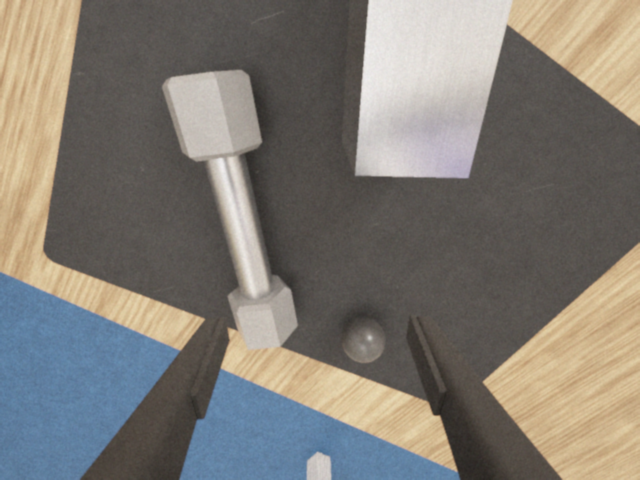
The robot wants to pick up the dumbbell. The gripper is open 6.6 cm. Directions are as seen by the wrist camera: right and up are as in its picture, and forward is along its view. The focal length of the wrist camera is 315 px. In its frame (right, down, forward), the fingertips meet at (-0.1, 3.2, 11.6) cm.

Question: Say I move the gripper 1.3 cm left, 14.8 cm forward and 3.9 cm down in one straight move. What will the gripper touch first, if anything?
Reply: The dumbbell

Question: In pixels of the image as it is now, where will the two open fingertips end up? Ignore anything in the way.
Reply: (263, 325) and (342, 324)

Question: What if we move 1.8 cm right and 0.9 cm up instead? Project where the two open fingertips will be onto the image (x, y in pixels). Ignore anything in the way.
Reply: (277, 303) and (456, 301)

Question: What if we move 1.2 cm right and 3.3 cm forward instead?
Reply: (273, 309) and (413, 307)

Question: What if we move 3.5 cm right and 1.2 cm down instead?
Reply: (323, 360) and (502, 358)
